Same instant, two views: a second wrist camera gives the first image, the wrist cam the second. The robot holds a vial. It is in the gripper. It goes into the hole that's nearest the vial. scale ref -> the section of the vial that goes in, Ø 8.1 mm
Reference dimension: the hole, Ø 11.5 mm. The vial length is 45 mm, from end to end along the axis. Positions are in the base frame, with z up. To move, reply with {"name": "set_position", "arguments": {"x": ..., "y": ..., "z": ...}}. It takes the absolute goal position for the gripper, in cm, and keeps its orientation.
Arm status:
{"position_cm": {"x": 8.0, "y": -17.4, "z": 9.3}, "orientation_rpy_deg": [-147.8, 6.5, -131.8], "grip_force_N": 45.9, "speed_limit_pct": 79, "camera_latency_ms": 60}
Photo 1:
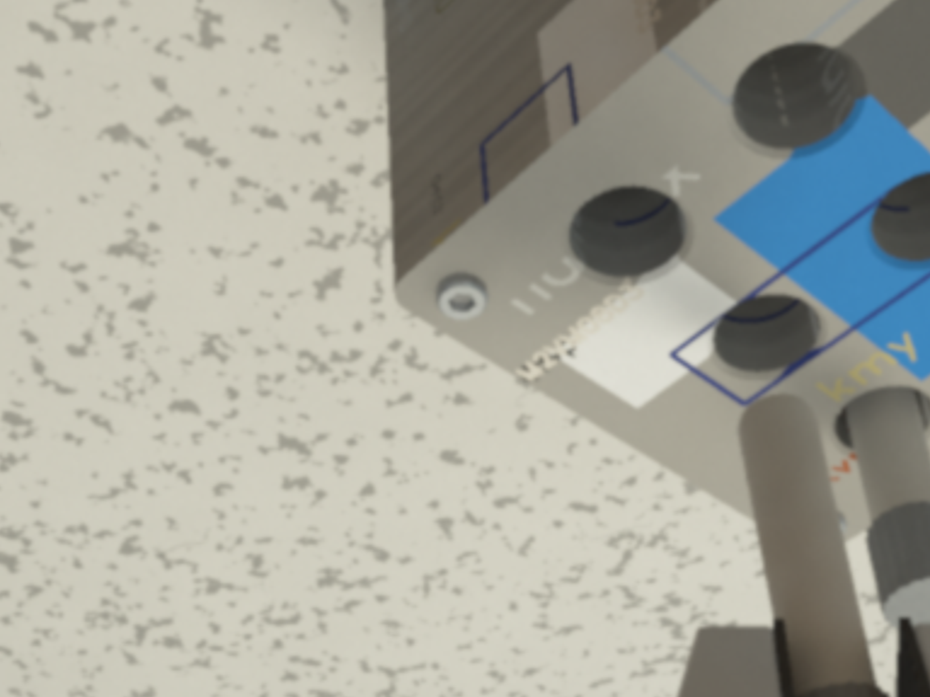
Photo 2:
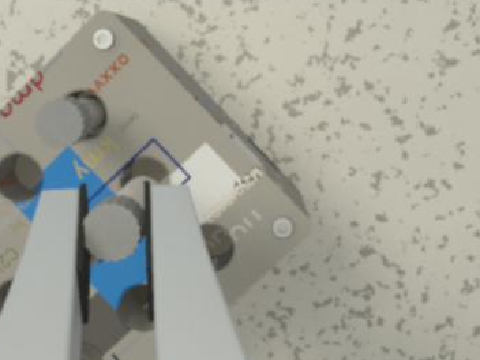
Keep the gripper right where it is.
{"name": "set_position", "arguments": {"x": 8.0, "y": -17.4, "z": 9.3}}
